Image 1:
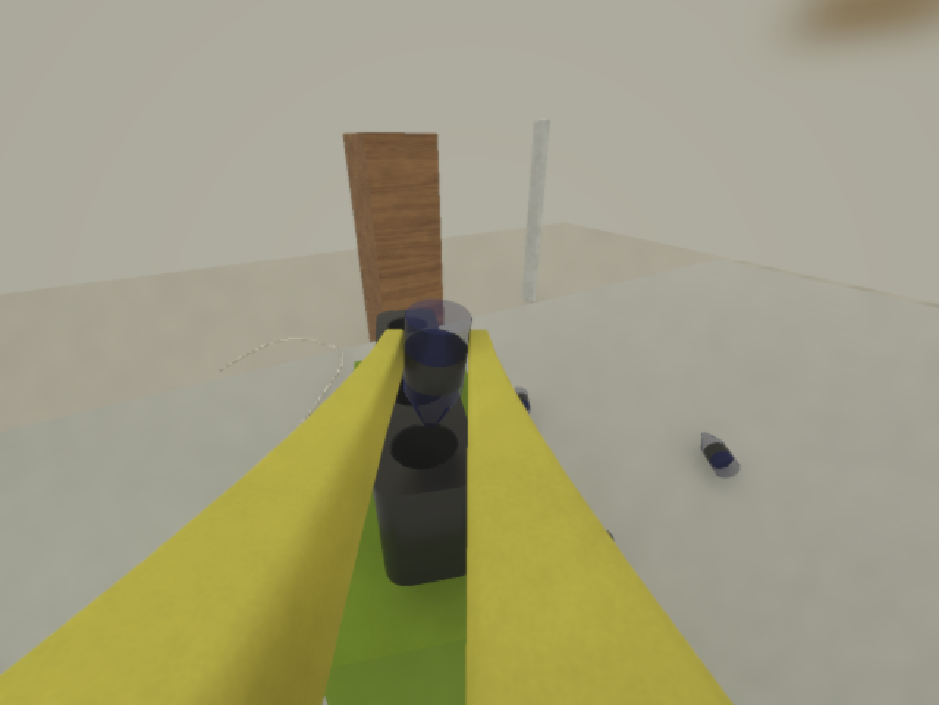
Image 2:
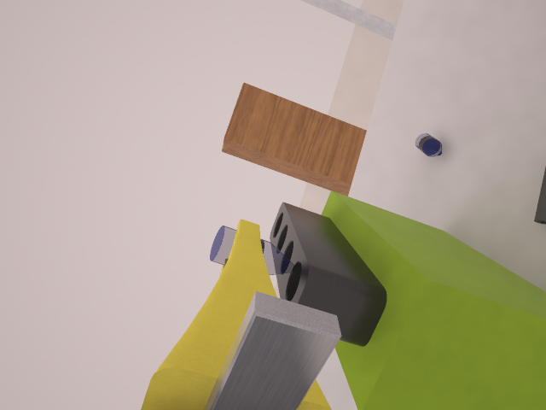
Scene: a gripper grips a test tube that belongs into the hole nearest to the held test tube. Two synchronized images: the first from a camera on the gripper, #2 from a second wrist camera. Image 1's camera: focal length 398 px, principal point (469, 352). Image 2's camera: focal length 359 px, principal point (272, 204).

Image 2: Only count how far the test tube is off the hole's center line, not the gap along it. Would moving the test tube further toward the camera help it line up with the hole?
Yes
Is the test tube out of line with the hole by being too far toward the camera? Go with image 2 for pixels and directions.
No
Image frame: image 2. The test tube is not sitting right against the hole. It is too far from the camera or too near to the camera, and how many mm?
Too far from the camera, by 8.1 mm.
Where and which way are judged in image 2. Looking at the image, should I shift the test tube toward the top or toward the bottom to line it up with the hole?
Shift it toward the bottom of the image.
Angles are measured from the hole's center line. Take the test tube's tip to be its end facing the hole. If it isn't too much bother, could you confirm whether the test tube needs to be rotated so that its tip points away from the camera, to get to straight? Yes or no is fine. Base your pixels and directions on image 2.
No
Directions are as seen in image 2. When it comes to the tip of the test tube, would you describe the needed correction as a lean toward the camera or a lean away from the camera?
Toward
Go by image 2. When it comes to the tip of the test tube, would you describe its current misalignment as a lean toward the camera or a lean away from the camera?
Away
